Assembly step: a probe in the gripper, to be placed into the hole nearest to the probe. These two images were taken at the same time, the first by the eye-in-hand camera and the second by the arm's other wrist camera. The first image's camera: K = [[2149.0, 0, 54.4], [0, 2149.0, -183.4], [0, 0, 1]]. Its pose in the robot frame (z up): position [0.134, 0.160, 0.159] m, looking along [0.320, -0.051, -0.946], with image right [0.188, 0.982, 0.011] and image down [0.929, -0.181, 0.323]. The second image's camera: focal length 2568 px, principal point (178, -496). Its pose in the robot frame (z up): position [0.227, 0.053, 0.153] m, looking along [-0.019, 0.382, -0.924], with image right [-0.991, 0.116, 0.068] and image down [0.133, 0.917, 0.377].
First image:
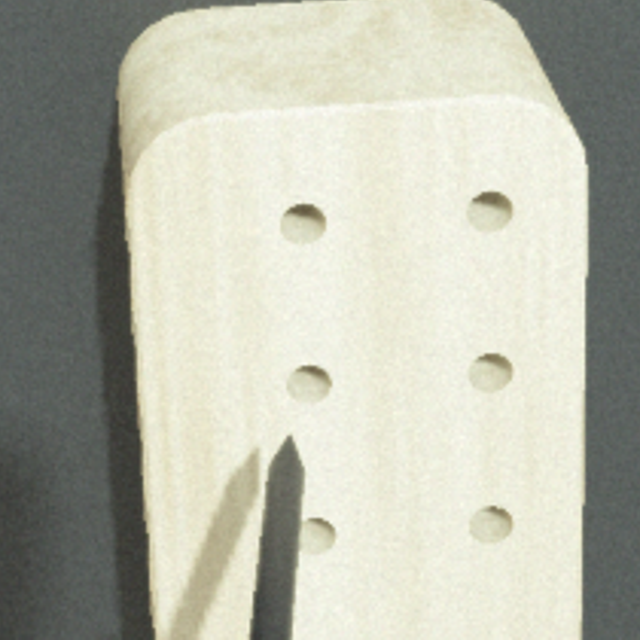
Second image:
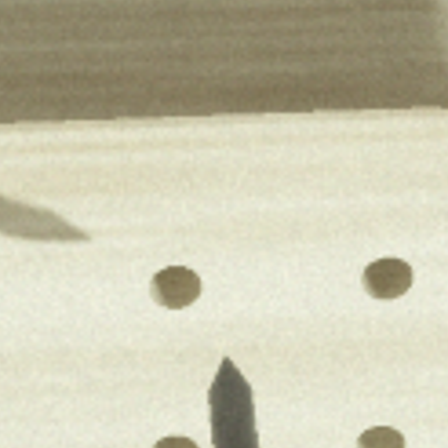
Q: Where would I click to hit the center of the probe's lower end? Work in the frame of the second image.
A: (226, 358)

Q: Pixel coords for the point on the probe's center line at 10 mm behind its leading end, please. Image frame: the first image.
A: (280, 528)

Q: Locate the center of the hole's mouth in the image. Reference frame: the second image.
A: (175, 287)

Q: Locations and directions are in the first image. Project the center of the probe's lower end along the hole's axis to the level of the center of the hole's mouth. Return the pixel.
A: (275, 359)

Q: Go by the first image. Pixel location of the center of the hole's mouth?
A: (308, 384)

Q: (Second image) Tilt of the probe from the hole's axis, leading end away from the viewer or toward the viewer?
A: Away

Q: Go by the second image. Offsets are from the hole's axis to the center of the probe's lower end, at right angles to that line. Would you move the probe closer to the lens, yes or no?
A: No

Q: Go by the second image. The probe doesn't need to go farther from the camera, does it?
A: Yes, it does.

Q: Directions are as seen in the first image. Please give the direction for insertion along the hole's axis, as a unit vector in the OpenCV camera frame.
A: [-0.01, -0.32, 0.95]

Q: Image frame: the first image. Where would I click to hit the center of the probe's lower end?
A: (289, 436)

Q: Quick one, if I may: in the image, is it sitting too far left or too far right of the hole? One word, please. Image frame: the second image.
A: right

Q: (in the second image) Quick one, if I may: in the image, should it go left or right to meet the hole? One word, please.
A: left

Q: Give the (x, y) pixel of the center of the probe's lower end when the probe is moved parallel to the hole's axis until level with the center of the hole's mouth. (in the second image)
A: (213, 254)

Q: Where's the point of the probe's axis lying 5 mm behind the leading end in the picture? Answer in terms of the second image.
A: (231, 404)

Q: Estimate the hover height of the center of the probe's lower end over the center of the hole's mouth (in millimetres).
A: 10

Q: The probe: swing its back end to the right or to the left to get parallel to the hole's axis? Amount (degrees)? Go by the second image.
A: 1° right

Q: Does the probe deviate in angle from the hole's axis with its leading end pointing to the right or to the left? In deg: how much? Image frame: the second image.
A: 1° right

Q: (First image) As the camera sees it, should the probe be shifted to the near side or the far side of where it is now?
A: the far side

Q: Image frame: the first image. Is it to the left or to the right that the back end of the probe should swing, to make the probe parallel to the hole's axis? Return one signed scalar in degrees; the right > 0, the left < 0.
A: 10
